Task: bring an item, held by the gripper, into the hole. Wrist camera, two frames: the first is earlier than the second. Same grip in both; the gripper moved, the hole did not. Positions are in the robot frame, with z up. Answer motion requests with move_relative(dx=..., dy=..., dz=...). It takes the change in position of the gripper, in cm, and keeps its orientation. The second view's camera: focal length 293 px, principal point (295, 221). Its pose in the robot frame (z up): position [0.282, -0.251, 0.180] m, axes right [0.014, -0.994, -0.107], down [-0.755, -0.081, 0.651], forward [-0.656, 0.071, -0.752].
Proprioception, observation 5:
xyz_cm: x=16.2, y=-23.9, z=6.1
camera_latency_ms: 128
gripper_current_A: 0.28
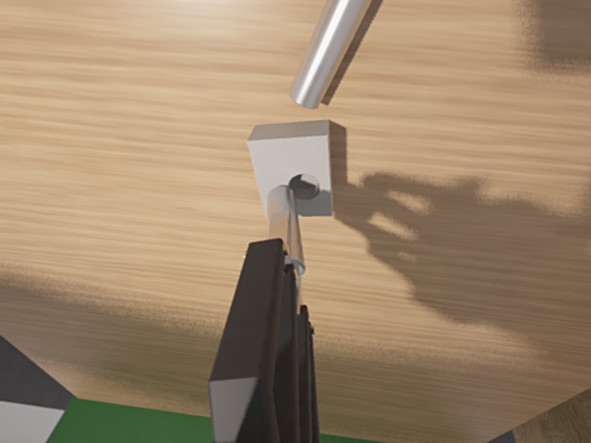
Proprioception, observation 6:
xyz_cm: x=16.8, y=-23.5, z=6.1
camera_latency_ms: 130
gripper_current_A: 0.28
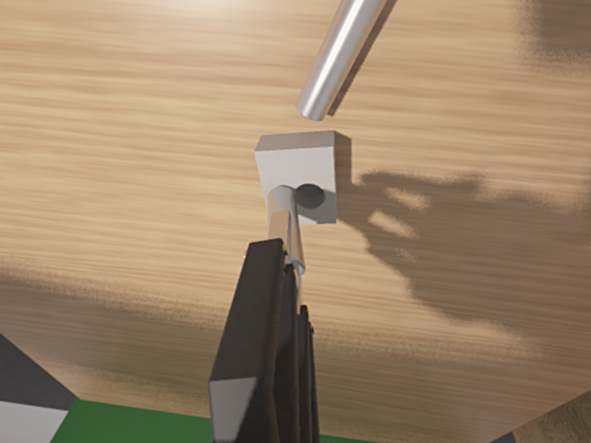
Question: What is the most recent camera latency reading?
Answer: 130 ms
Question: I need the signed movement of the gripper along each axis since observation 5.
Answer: x=0.6, y=0.4, z=0.0
